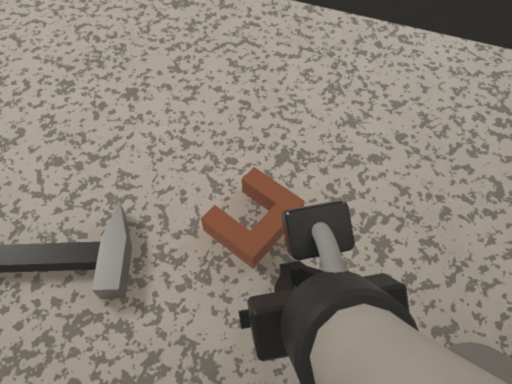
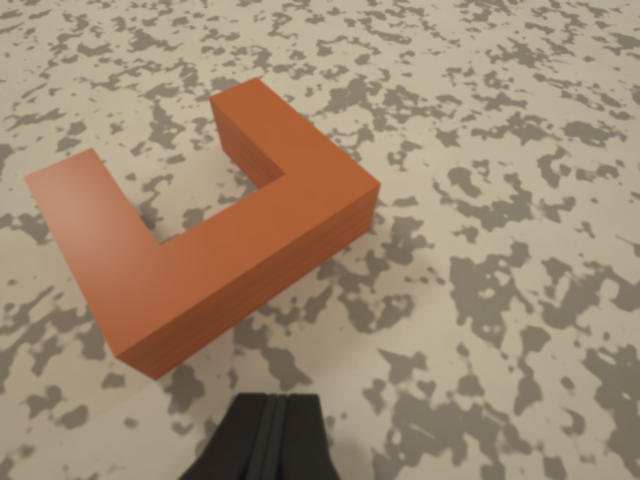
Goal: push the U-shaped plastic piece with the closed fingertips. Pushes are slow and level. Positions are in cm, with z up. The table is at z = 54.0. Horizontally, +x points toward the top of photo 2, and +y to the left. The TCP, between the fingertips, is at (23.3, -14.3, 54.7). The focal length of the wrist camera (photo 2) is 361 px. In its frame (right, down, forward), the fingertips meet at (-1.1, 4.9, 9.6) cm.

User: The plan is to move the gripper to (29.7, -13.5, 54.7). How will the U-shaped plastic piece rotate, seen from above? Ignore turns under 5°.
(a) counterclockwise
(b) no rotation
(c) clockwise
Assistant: a
